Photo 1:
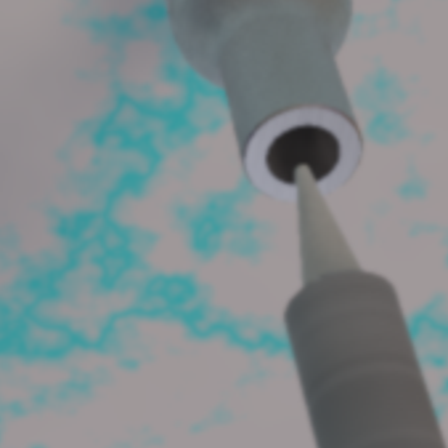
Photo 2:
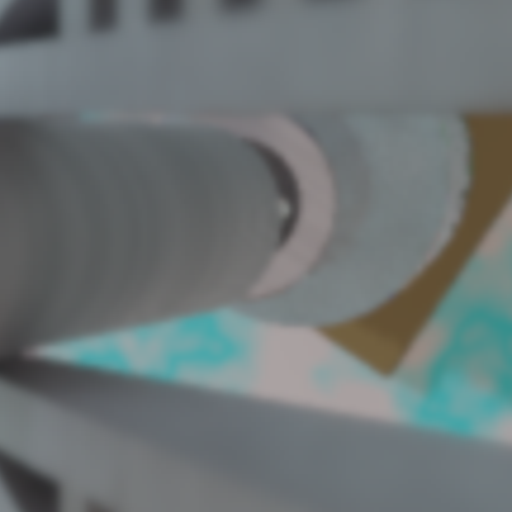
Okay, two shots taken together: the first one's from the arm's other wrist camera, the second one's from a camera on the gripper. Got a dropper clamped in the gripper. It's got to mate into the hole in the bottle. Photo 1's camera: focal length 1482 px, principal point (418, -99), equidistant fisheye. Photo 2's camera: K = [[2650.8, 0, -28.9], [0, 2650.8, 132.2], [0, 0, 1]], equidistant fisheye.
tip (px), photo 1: (301, 170)
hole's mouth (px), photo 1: (303, 155)
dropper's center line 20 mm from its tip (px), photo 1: (339, 302)
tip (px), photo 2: (278, 209)
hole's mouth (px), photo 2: (238, 201)
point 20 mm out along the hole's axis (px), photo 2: (191, 219)
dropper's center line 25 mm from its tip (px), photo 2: (166, 220)
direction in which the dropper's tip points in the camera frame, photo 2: [0.39, 0.00, 0.92]
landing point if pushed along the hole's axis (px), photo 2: (292, 202)
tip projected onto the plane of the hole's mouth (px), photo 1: (291, 132)
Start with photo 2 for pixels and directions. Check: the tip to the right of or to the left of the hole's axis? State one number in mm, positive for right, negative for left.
4.1
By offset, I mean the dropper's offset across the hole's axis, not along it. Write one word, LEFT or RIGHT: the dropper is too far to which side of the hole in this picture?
RIGHT
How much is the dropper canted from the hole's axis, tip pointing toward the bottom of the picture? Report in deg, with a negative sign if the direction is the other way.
2
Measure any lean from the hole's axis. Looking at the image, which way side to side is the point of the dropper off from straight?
Right
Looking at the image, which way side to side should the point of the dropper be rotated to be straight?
Left
